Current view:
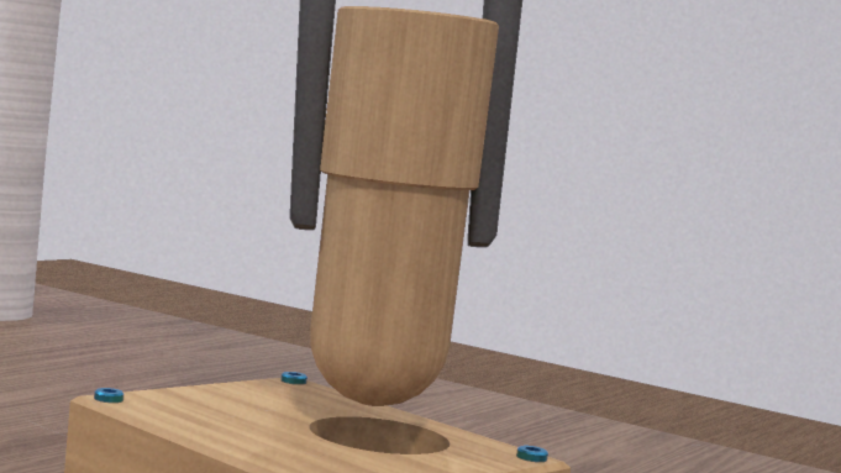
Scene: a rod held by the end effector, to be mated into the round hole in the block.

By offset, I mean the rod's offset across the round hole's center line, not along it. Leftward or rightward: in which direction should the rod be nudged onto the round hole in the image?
Rightward
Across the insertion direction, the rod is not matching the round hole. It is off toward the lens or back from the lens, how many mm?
Back from the lens, 2.7 mm.
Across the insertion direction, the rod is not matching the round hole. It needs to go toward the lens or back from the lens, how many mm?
Toward the lens, 2.7 mm.
